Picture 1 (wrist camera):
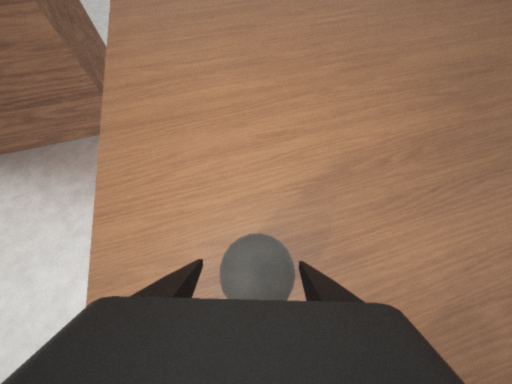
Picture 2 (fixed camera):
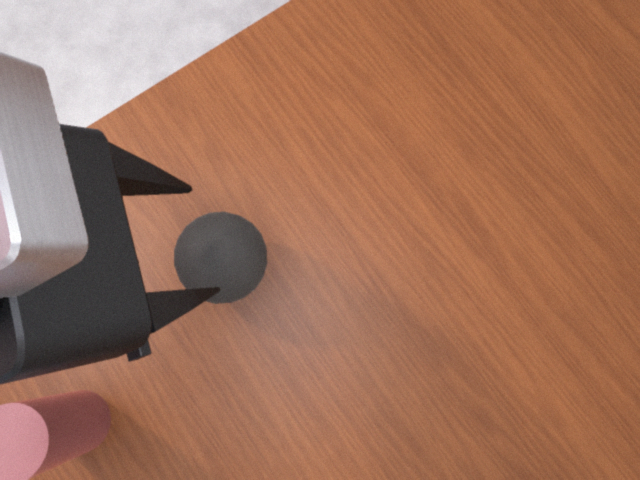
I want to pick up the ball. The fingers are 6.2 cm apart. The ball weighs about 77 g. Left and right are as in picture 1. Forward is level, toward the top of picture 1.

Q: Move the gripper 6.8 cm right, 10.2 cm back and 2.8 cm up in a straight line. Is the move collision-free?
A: Yes.
